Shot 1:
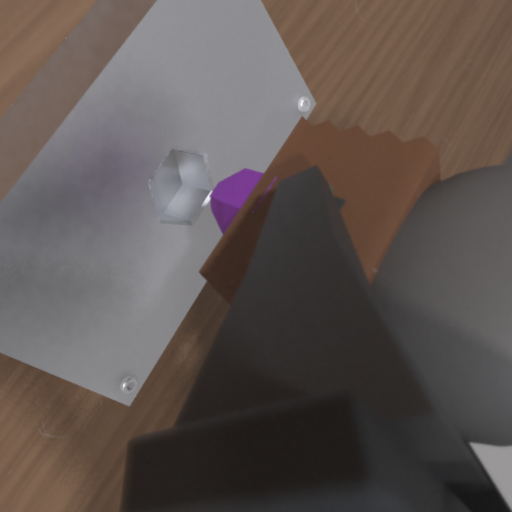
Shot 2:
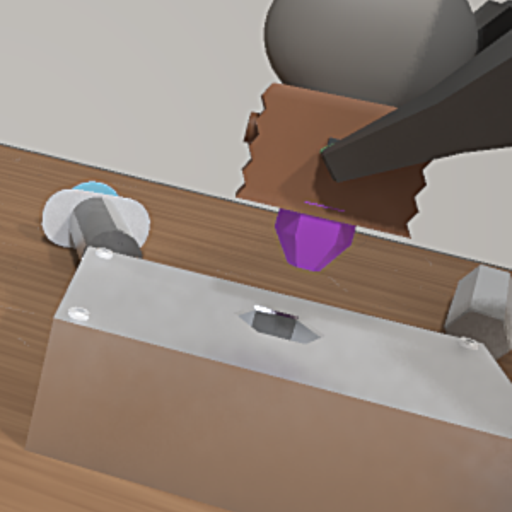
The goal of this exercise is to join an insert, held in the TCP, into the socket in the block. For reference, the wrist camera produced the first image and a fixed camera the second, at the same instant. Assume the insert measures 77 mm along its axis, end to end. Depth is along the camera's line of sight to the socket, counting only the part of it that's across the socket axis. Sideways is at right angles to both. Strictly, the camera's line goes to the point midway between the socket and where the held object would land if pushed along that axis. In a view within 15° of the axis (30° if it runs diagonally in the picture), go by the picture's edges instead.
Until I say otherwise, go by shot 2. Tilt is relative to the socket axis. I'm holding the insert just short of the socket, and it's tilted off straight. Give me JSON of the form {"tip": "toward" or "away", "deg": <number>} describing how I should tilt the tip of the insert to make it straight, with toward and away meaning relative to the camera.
{"tip": "away", "deg": 8}

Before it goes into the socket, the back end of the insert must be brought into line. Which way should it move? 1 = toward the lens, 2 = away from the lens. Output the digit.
1

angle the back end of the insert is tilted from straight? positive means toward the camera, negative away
-8°

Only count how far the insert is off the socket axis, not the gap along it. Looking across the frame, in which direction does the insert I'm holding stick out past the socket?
To the right.

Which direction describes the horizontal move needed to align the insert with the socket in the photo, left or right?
Left

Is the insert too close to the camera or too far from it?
Too close
